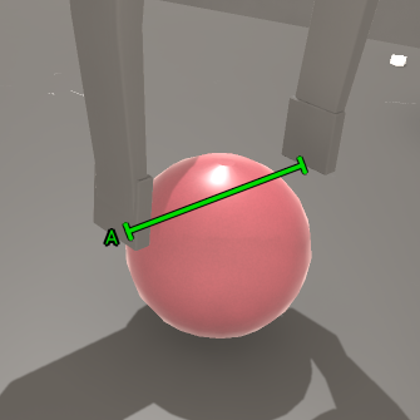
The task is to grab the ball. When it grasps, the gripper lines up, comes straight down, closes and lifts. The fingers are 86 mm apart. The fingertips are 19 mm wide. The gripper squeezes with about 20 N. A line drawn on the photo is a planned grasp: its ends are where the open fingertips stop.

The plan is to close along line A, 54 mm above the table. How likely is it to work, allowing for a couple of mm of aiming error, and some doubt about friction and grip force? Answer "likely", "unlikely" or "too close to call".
unlikely
